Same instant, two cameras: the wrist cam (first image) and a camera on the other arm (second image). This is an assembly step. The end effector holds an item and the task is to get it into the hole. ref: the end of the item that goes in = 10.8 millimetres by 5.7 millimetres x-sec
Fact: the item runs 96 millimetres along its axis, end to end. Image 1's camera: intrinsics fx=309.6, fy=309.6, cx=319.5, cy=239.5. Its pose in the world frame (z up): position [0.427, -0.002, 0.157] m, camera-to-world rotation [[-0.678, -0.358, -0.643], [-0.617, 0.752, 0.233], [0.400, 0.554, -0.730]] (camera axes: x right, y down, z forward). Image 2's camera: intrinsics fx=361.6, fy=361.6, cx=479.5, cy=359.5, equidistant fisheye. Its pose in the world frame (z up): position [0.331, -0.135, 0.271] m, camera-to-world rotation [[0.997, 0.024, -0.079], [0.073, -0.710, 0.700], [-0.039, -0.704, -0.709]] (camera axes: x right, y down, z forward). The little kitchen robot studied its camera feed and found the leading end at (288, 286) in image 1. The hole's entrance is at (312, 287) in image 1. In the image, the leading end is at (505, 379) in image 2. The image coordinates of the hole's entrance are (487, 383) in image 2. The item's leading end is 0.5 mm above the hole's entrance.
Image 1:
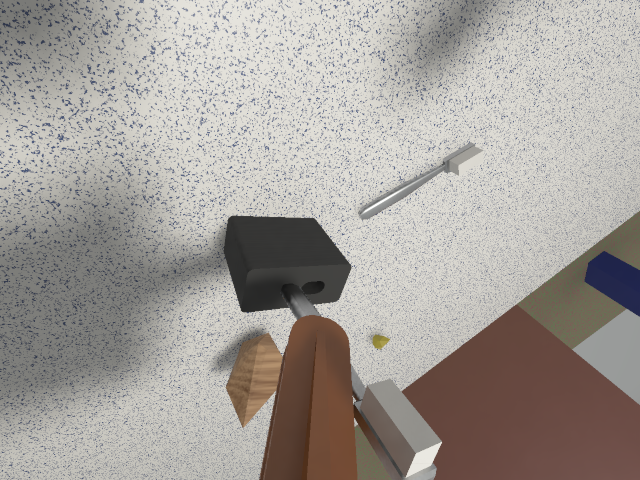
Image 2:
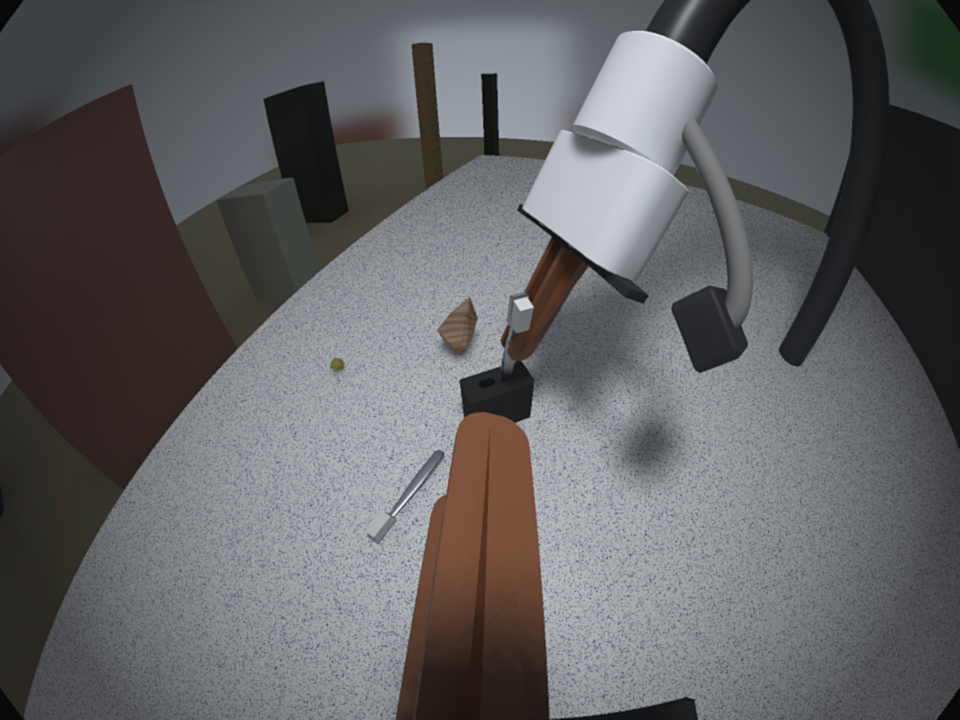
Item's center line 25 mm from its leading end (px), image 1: (307, 316)
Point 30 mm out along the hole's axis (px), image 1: (337, 331)
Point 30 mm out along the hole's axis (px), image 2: (486, 356)
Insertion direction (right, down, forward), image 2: [0.04, 0.70, 0.71]
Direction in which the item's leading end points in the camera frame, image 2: [-0.03, 0.58, 0.81]
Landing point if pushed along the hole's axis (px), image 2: (505, 379)
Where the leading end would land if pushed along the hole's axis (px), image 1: (287, 286)
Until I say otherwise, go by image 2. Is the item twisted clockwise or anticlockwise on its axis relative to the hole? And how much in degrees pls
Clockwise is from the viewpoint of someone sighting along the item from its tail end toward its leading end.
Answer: 0°
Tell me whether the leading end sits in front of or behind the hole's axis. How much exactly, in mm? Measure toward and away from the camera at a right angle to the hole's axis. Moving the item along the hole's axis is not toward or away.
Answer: Behind, 3.3 mm
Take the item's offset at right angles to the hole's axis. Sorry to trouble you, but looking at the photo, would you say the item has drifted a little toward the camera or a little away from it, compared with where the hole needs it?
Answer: away
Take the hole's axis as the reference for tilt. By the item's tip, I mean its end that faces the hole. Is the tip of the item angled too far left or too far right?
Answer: Too far left
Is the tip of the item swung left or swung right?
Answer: It's swung left.
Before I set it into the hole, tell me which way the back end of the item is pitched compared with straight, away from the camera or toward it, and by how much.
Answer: Toward the camera by 9°
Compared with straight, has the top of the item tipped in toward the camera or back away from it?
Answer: It has tipped 9 degrees in toward the camera.
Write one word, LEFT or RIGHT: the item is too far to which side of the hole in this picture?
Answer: RIGHT
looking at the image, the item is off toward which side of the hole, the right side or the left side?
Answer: the right side
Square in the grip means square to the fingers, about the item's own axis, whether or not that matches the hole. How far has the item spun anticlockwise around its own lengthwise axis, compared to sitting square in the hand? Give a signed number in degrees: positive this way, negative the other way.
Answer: 0
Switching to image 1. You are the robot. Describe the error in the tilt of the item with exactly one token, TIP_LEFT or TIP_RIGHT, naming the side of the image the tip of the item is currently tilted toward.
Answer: TIP_LEFT
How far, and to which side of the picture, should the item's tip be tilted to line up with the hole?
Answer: 5° to the right
